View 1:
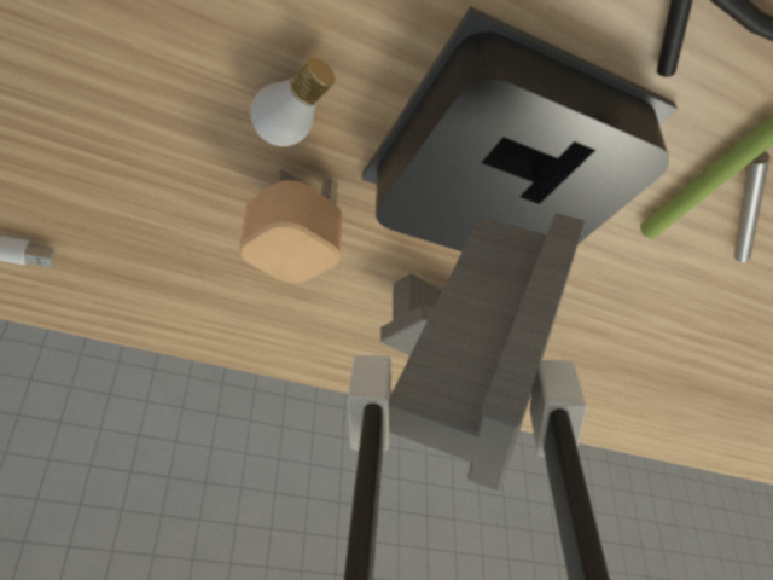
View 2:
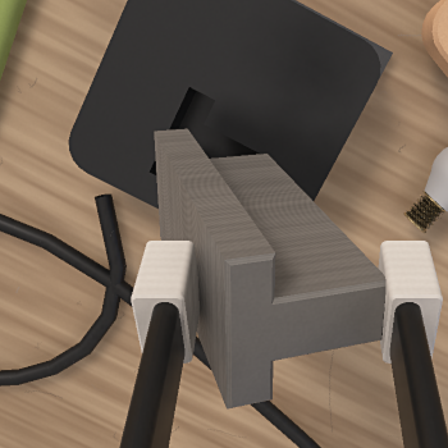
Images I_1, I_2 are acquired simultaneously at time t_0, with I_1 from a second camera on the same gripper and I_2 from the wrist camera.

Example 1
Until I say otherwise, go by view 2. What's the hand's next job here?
Tilt the held component's back end 21° left and 11° up in the image, pivoting on its leading end. Turn it 27° clockwise, as seen from its back end. Move the held component 6.1 mm left and 3.0 mm up in the image. Then guide it straight in.
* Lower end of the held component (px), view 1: (524, 244)
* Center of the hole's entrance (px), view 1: (529, 164)
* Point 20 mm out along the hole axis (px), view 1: (535, 206)
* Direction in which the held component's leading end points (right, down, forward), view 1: [0.39, -0.66, 0.64]
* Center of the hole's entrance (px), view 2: (211, 152)
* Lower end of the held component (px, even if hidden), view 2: (212, 180)
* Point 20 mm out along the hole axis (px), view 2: (202, 160)
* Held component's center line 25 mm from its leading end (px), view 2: (234, 213)
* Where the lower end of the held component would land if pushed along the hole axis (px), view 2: (229, 160)
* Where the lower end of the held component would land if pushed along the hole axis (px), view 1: (514, 159)
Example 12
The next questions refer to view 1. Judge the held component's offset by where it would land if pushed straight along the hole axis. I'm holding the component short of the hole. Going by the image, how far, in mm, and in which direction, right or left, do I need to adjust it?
5.2 mm, right
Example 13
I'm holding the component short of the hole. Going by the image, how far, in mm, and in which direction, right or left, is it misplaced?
5.2 mm, left
